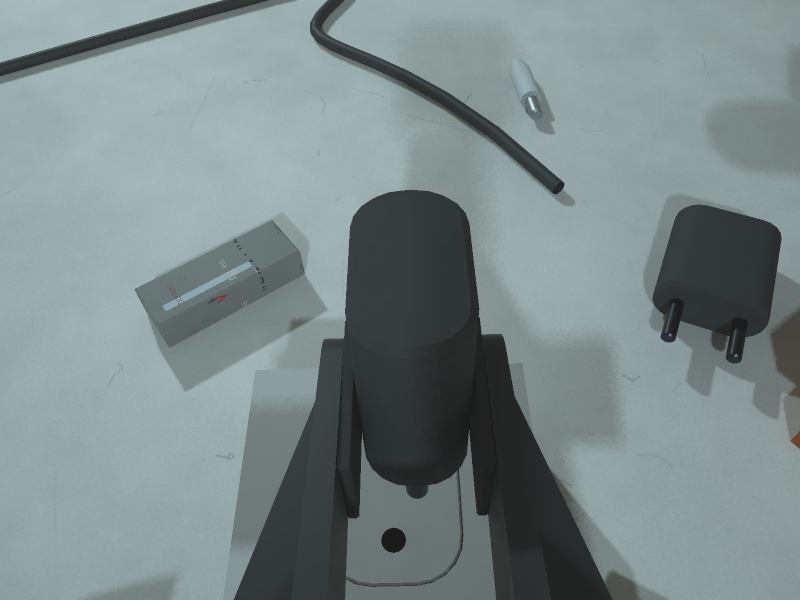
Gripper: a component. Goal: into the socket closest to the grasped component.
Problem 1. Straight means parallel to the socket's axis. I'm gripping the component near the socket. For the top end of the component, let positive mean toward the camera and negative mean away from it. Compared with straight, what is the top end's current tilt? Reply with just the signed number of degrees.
-4
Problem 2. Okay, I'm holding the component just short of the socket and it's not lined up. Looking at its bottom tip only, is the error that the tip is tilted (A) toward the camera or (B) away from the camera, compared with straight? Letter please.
A
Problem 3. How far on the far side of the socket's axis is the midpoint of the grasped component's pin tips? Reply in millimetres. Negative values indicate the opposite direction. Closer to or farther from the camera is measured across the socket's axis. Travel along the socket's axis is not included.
2
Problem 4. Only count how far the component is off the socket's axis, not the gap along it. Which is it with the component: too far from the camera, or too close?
Too far from the camera, 2 mm.
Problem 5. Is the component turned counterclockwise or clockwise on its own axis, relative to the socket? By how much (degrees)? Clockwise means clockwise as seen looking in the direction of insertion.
0°
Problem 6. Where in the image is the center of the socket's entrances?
x=393, y=498
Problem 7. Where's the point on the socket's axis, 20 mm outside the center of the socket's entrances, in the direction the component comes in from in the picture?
x=389, y=460
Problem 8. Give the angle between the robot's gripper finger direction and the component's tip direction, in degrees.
90°
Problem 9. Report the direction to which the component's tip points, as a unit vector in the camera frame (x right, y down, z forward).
[0.03, 0.66, 0.75]
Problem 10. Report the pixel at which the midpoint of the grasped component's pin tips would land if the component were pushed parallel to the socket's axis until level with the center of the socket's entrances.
x=416, y=489
